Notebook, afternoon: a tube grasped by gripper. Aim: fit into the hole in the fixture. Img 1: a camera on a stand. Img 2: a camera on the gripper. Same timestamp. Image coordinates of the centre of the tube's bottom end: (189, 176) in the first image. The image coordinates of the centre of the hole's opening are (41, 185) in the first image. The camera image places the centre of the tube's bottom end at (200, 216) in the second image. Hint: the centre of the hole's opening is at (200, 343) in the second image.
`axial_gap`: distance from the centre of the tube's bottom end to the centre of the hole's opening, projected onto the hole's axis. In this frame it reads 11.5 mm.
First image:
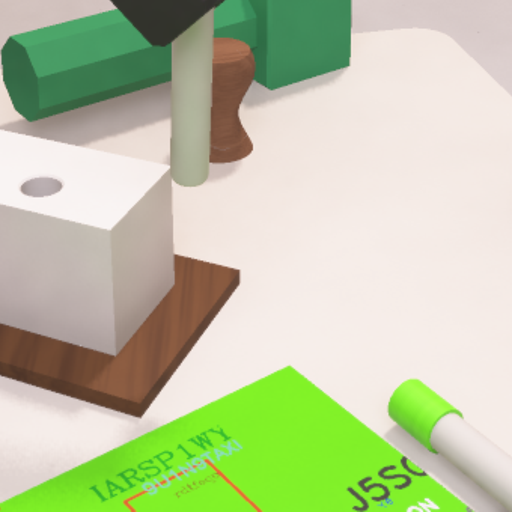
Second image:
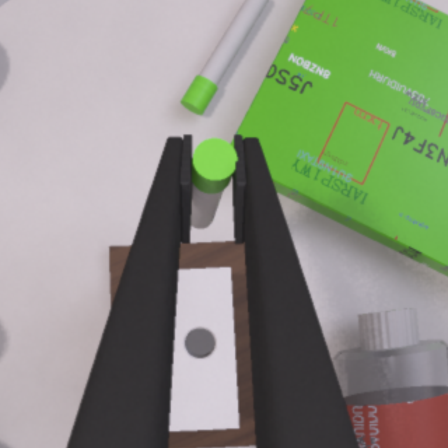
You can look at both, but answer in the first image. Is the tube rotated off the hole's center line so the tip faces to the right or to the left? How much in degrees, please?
Left, 2°
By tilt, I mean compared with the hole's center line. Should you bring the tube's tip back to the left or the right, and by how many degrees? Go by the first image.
The right, 2°
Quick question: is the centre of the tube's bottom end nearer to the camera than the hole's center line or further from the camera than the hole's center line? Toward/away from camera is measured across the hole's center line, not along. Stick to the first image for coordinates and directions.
Nearer
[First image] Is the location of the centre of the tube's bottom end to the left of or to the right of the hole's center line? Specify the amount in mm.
Right, 32.0 mm
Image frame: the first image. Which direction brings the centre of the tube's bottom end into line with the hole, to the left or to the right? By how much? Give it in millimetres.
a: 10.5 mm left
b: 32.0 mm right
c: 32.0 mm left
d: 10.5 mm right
c
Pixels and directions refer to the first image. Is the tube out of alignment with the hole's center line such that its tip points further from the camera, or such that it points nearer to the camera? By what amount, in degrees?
Further, 6°
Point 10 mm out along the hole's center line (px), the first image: (38, 145)
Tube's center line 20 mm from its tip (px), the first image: (191, 94)
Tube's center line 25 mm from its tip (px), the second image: (205, 194)
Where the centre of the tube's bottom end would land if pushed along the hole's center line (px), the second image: (200, 222)
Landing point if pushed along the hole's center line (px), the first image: (190, 224)
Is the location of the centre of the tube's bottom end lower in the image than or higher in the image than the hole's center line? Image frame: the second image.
Higher
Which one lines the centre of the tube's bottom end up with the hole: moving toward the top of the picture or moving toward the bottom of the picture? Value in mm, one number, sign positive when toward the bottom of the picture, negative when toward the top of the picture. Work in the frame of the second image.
37.7
